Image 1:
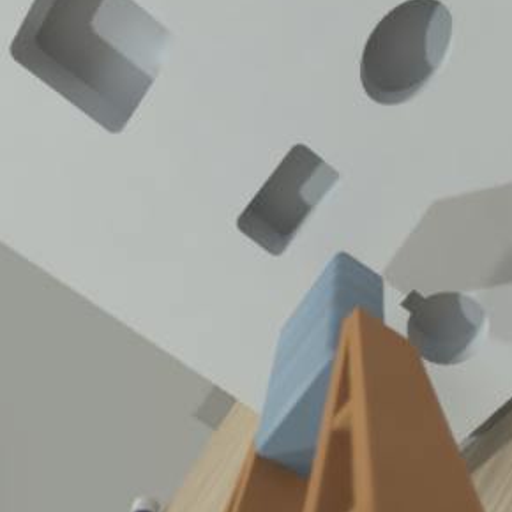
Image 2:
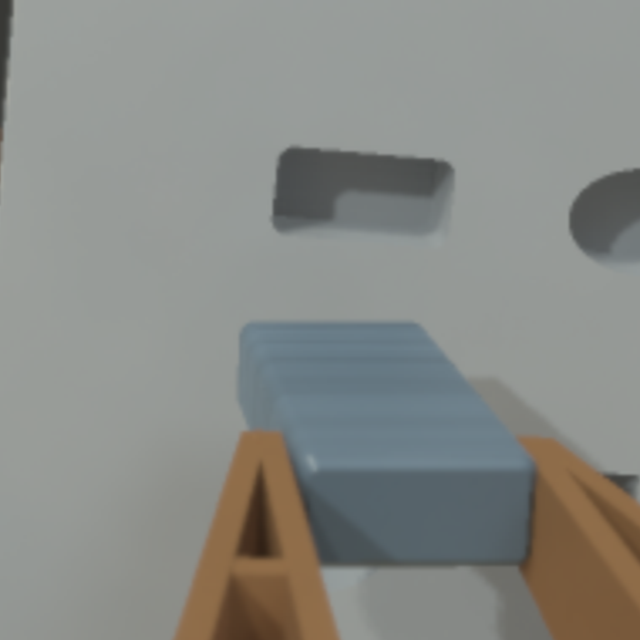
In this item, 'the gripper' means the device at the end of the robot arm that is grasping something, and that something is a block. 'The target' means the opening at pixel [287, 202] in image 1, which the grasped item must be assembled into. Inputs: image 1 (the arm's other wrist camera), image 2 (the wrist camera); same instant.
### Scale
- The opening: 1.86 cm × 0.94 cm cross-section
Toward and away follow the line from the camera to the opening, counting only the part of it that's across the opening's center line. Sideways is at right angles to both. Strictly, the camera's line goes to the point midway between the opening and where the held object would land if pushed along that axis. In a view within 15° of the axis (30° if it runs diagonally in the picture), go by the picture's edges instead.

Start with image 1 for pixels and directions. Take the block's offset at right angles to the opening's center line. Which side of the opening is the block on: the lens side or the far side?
the far side

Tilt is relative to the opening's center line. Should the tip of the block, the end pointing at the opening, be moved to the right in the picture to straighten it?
Yes

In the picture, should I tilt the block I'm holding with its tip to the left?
No

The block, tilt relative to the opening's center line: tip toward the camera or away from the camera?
Away

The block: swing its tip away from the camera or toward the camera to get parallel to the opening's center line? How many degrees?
3° toward

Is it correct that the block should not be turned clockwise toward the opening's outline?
No

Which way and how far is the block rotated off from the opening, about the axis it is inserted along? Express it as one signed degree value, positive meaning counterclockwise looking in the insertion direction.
+4°
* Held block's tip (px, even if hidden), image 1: [331, 306]
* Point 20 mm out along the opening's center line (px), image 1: [268, 248]
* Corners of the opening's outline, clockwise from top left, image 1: [298, 139], [345, 178], [278, 259], [232, 225]
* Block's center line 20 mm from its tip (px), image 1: [324, 365]
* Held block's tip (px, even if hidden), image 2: [330, 363]
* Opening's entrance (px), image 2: [363, 197]
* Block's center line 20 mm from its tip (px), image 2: [376, 442]
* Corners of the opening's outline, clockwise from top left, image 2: [279, 145], [457, 161], [447, 249], [270, 234]
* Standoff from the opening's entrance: 14.0 mm
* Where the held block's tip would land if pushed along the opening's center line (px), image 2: [312, 321]
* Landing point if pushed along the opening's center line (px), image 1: [338, 269]

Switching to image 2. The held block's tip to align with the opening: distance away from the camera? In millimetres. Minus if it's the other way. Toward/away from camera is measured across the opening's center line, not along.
-9.0

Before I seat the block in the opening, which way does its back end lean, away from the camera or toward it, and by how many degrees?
Away from the camera, by 2 degrees.

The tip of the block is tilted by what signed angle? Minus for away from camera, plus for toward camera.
+2°
